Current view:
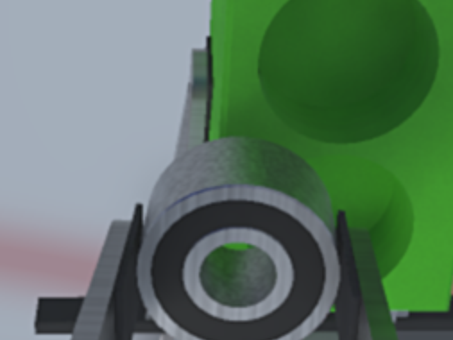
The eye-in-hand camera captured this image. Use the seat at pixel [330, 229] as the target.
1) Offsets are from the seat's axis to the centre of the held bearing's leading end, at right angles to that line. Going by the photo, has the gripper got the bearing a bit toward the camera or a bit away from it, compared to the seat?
A bit toward the camera, 13 mm.
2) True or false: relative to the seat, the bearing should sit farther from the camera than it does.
True
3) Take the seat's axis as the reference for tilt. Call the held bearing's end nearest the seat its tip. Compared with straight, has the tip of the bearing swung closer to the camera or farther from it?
farther
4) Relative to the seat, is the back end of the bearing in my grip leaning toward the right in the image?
No
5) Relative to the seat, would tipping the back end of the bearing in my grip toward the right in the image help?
Yes
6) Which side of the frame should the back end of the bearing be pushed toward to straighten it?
Right
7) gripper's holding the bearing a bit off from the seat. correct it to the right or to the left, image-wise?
to the right
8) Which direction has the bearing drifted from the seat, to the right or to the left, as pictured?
It has drifted to the left.
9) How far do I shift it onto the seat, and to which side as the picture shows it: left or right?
15 mm to the right
